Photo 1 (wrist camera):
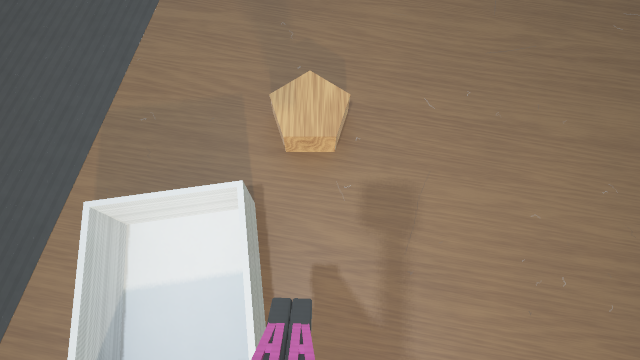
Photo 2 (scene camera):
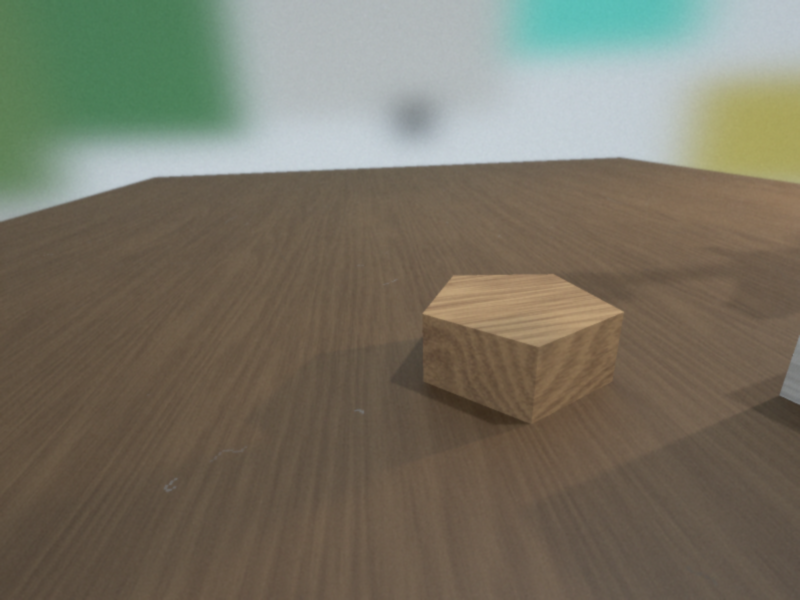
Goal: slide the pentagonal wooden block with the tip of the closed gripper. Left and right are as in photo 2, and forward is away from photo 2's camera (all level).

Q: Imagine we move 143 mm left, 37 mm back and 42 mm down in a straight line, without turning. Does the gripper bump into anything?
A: No
